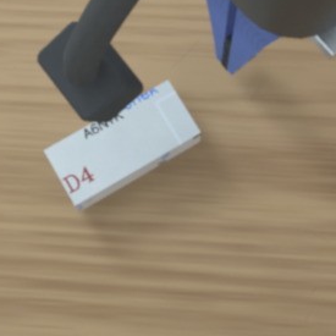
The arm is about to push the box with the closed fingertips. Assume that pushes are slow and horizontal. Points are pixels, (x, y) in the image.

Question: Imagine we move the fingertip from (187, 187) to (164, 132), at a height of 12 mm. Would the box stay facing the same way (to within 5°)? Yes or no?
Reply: No
